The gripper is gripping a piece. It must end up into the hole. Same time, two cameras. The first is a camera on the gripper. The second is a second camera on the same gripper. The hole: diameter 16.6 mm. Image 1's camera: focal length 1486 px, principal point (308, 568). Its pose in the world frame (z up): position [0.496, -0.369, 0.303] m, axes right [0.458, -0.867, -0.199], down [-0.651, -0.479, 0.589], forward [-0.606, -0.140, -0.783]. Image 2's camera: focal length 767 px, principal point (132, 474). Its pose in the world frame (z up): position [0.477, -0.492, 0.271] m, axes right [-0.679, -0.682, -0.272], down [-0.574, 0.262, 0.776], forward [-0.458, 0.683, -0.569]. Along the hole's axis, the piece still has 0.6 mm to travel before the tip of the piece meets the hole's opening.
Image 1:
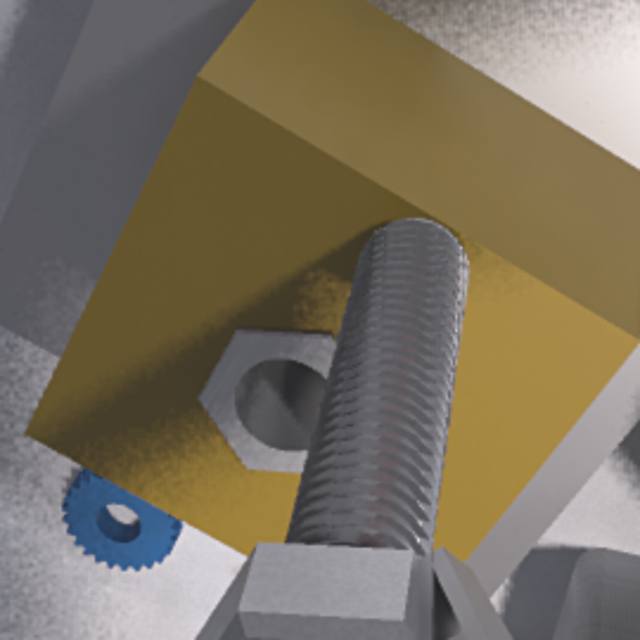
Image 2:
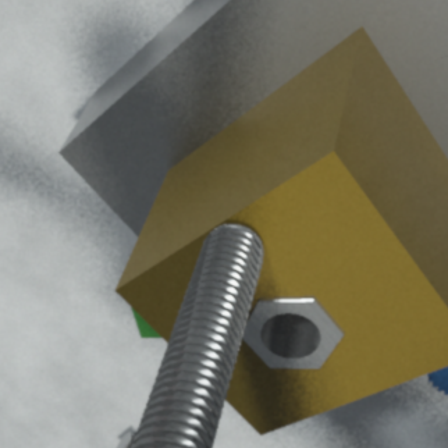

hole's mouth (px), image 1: (286, 406)
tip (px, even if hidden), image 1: (413, 267)
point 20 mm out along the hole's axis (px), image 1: (257, 475)
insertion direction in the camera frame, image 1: [0.20, -0.59, 0.78]
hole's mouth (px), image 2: (290, 336)
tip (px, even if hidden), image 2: (233, 250)
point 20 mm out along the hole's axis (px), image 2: (278, 387)
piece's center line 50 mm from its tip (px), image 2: (192, 381)
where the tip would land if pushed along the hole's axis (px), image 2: (234, 248)
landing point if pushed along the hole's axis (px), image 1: (414, 265)

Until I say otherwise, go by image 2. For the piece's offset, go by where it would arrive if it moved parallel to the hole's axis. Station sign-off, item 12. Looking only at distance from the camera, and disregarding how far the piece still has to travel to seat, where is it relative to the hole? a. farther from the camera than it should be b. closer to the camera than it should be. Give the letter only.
b

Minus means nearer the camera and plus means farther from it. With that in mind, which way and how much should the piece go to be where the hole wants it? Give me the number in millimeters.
+24.3 mm

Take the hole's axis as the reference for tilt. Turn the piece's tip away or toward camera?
toward

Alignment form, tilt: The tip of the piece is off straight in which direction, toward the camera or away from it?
The tip is off straight by 3.3° away from the camera.

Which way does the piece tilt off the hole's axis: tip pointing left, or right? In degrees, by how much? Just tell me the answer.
left, 0.6°

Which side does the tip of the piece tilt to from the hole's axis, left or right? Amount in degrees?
left, 0.6°

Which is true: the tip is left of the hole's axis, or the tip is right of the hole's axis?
left

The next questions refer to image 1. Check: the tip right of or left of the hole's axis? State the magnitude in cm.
right, 1.04 cm

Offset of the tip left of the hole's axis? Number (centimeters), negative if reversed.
-1.04

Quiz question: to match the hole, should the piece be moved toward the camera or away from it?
Away from it

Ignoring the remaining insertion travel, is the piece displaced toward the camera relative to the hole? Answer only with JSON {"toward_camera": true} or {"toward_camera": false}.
{"toward_camera": true}
